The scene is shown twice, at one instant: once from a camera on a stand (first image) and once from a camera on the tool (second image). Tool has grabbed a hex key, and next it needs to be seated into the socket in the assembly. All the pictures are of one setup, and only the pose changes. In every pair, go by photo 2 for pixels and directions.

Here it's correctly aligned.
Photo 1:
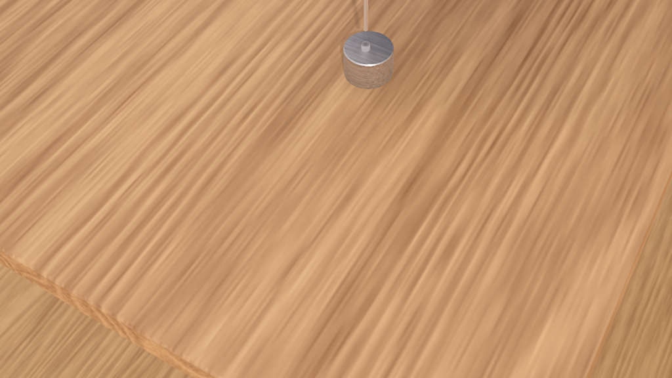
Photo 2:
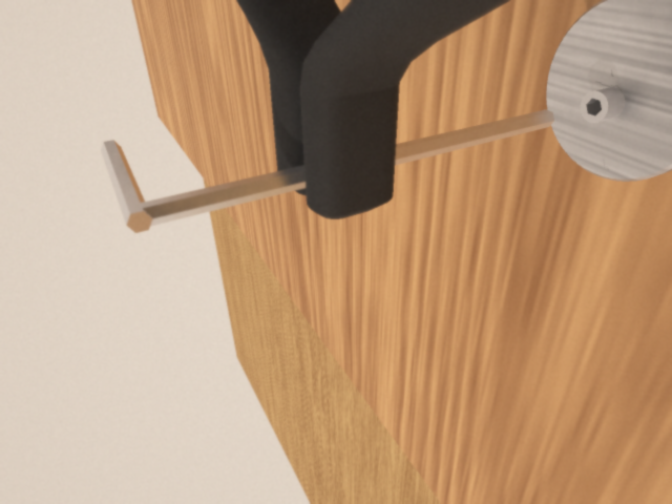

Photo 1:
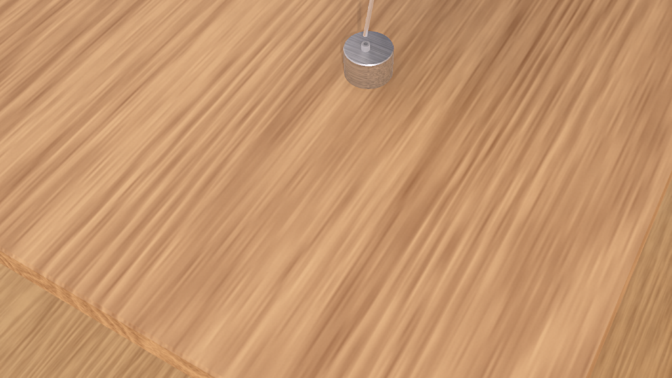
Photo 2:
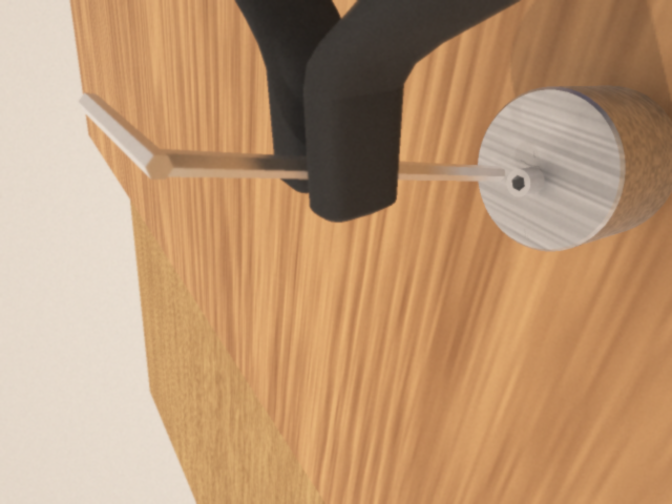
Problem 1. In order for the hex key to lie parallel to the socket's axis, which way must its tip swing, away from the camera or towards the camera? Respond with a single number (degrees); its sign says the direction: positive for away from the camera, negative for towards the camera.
-9
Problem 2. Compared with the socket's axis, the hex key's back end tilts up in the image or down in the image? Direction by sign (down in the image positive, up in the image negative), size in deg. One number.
-6
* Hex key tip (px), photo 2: (499, 173)
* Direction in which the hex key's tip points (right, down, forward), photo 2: [0.75, -0.09, 0.65]

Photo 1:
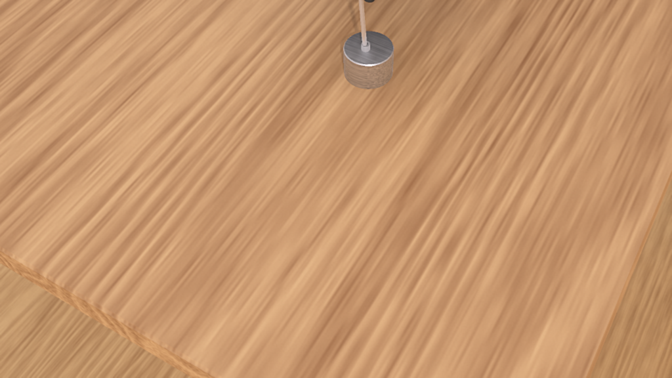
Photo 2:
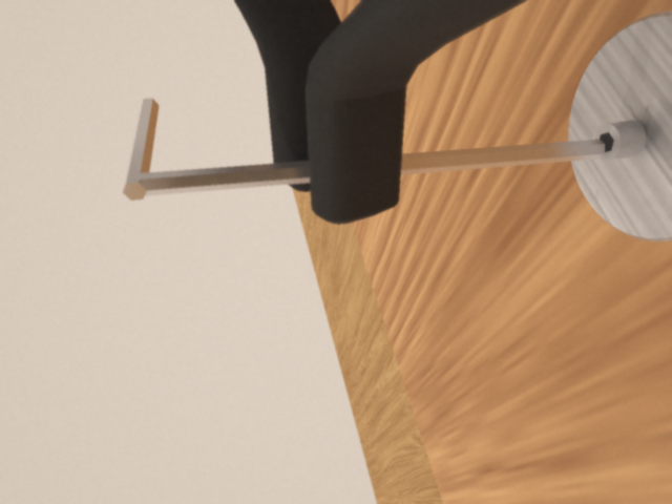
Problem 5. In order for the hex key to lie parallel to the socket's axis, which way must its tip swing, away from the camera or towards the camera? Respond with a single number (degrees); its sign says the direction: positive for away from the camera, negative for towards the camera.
3
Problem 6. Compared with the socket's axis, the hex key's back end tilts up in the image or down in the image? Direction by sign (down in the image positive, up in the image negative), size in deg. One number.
-3
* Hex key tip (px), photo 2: (599, 148)
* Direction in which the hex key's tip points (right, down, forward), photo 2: [0.98, -0.11, 0.18]
